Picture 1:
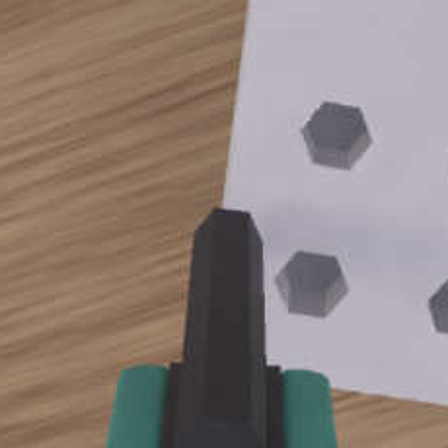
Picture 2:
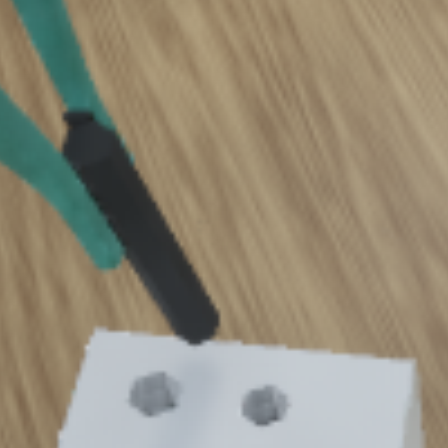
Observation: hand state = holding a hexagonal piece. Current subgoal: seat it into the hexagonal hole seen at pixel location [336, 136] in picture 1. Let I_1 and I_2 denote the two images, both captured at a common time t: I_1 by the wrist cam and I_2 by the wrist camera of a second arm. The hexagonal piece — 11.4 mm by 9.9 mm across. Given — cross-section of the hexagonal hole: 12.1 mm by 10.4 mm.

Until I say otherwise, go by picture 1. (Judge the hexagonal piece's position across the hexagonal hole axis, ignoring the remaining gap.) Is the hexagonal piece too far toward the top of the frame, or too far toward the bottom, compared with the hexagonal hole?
Too far toward the bottom
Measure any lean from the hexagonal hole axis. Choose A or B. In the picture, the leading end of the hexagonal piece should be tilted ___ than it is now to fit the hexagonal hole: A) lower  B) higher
A
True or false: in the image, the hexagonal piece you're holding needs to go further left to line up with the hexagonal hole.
False
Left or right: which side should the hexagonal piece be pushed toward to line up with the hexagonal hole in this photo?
right
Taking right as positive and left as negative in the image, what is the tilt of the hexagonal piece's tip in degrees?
-4°
